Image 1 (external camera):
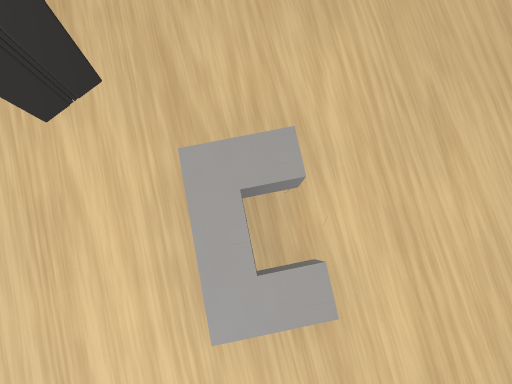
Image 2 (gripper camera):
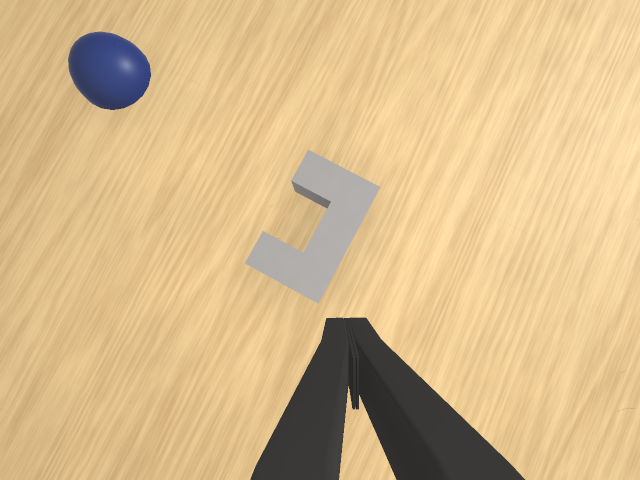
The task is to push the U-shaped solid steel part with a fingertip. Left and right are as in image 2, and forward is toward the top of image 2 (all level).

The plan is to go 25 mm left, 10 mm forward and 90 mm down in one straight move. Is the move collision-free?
No
